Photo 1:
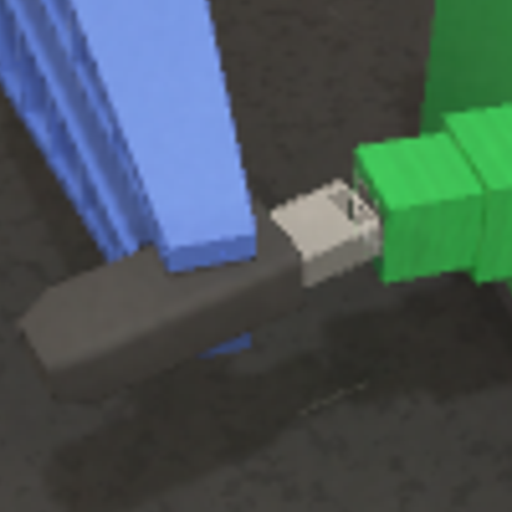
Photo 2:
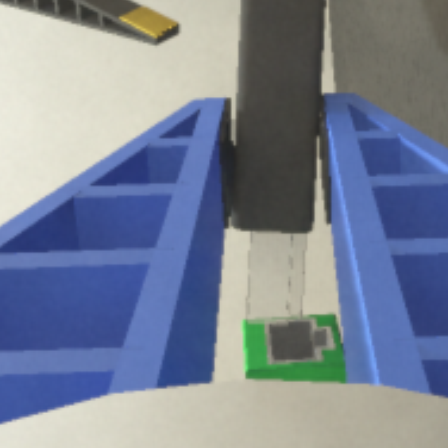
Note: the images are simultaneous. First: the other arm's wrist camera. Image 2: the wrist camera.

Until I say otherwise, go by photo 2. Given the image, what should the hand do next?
Tilt the grasped plug's tail end 5.3 degrees left and 13.0 degrees towards the camera, pivoting on its tip. Roll it 3.5 degrees counterclockwise, as seen from its tail end. Move the grasped plug 3.8 mm right and 3.8 mm towards the camera. Then push it straight in.
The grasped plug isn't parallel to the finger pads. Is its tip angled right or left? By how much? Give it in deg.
left, 5.1 degrees
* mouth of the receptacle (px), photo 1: (368, 215)
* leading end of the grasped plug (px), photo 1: (363, 216)
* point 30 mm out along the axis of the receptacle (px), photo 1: (189, 247)
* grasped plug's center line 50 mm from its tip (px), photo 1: (76, 343)
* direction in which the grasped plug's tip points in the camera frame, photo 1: [0.86, -0.40, 0.32]
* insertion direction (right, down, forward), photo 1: [0.95, -0.18, 0.25]
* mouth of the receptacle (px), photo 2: (292, 340)
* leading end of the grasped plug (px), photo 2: (267, 314)
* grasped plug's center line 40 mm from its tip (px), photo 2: (279, 66)
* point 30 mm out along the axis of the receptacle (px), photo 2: (285, 163)
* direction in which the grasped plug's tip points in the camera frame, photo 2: [-0.05, 0.99, 0.13]
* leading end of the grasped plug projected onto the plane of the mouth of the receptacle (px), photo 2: (268, 329)
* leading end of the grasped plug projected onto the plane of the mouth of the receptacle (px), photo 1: (378, 213)
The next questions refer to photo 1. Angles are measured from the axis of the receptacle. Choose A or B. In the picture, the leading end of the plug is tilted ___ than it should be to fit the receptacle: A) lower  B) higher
B
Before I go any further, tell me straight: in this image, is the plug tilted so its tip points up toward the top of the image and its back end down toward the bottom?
Yes
